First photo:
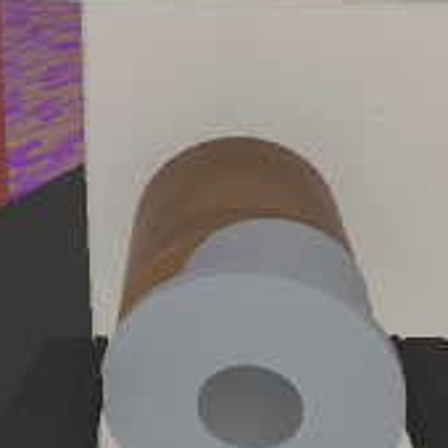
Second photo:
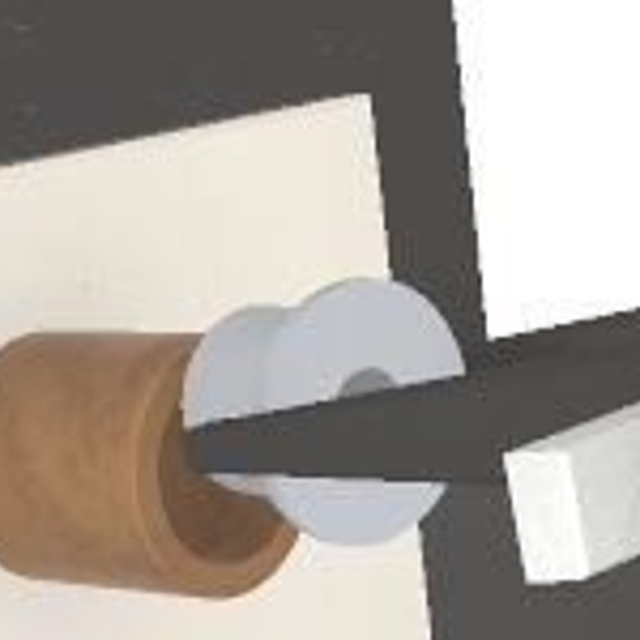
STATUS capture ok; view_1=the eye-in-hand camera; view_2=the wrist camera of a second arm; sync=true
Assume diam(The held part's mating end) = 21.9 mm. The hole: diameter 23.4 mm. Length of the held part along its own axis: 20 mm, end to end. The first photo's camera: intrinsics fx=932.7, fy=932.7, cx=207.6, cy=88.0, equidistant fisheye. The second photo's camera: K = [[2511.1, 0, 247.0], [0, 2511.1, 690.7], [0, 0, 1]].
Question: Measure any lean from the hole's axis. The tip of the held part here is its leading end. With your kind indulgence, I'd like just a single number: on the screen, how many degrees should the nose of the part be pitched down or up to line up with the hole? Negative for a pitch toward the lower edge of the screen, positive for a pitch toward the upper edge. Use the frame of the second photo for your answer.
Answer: -3.7°

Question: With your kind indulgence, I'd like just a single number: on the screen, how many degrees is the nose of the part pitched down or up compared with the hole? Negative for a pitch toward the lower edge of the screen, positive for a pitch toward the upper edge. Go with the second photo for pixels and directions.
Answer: +3.7°

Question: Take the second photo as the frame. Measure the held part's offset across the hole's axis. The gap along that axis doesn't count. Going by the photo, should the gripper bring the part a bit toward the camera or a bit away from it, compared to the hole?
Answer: A bit toward the camera, 0.6 mm.

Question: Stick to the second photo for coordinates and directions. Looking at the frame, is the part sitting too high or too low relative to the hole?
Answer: Too high

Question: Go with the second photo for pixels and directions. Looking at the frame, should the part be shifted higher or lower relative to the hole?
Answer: Lower

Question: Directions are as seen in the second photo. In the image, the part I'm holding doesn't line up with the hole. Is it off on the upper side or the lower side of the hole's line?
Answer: upper

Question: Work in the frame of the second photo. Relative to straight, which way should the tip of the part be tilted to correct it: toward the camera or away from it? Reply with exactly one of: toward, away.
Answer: toward

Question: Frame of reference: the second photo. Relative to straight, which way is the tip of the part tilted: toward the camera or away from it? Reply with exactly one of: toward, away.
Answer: away
